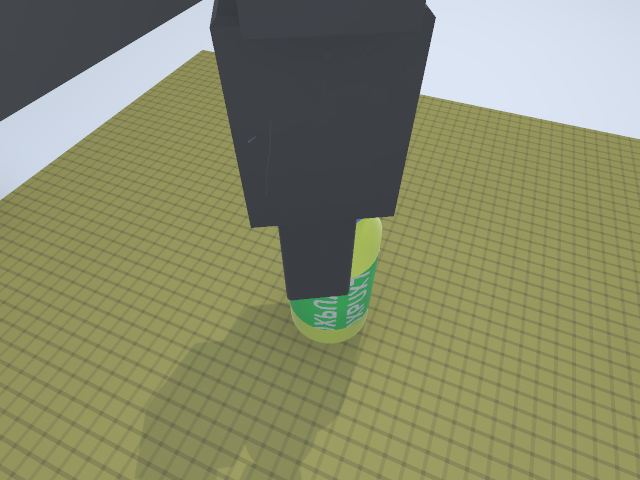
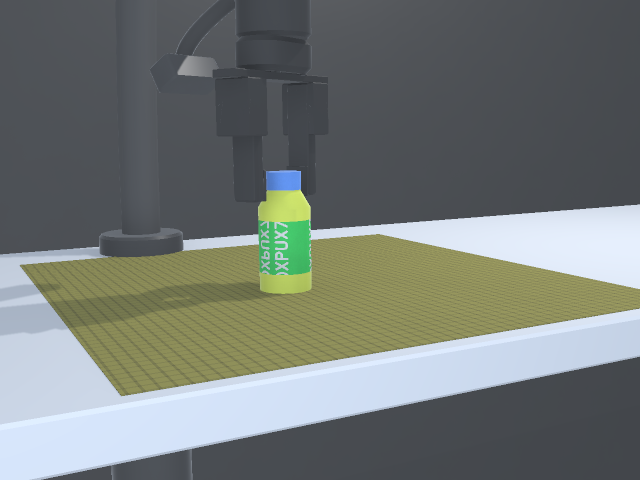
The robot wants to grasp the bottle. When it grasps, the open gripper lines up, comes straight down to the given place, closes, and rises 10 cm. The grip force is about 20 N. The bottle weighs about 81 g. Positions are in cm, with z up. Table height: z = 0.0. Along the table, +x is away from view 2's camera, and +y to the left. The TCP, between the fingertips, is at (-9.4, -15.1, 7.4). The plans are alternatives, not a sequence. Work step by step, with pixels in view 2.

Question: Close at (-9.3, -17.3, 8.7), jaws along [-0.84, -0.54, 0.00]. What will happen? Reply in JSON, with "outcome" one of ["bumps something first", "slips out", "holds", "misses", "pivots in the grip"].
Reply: Open fingertips: (287, 180) and (323, 183)
Their height above the table: 8.7 cm
Way in: clear.
The fingers overlap it by 0.9 cm from their tips.
They meet a corner or a slope.
That's too steep for friction to hold.
Answer: {"outcome": "slips out"}

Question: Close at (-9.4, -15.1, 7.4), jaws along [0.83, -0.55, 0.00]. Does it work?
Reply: Open fingertips: (255, 200) and (296, 195)
Their height above the table: 7.4 cm
Way in: clear.
The fingers overlap it by 2.2 cm from their tips.
Width at the pads: 3.3 cm
Once gripped, the pads press on it about 30° from head-on.
Weight: about 81 g
Center of mass: (284, 237), 0.7 cm horizontally from the middle of where it's gripped
The pads can hold that.
Answer: Yes

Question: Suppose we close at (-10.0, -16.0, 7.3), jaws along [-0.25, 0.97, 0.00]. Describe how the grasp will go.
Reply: Open fingertips: (253, 200) and (321, 198)
Their height above the table: 7.3 cm
Way in: clear.
The fingers overlap it by 2.3 cm from their tips.
Width at the pads: 3.3 cm
Once gripped, the pads press on it about 30° from head-on.
Weight: about 81 g
Center of mass: (284, 237), 0.2 cm horizontally from the middle of where it's gripped
The pads can hold that.
Answer: It's held firmly, and lifts cleanly.

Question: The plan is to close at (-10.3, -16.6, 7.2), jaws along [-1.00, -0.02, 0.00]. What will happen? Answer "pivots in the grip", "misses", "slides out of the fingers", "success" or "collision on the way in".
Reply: Open fingertips: (295, 197) and (294, 203)
Their height above the table: 7.2 cm
Way in: clear.
The fingers overlap it by 2.3 cm from their tips.
Width at the pads: 3.5 cm
Once gripped, the pads press on it about 30° from head-on.
Weight: about 81 g
Center of mass: (284, 237), 0.7 cm horizontally from the middle of where it's gripped
The pads can hold that.
Answer: success

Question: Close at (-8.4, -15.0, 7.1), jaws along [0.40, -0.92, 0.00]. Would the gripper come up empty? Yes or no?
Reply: Open fingertips: (244, 201) and (307, 197)
Their height above the table: 7.1 cm
Way in: clear.
The fingers overlap it by 2.4 cm from their tips.
They meet a corner or a slope.
That's too steep for friction to hold.
Answer: Yes

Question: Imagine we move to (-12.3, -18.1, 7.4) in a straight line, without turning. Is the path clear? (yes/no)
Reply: Path of the gripper's tip: (277, 198) to (313, 200)
Height above the table: 7.4 cm to 7.4 cm
Nothing is in the way.
Answer: yes
